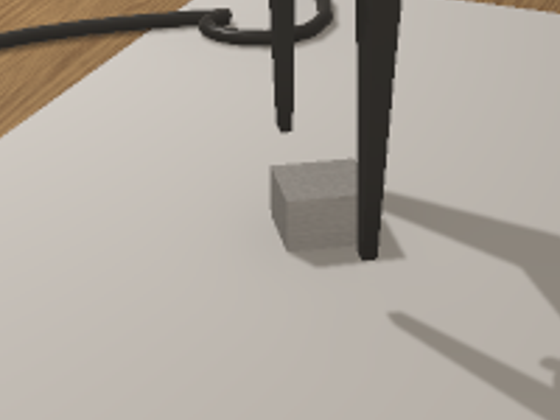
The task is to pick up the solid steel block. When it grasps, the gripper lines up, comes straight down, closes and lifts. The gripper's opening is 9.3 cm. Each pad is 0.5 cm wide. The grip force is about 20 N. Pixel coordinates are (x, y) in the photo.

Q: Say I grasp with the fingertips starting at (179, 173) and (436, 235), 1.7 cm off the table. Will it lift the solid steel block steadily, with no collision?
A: No.
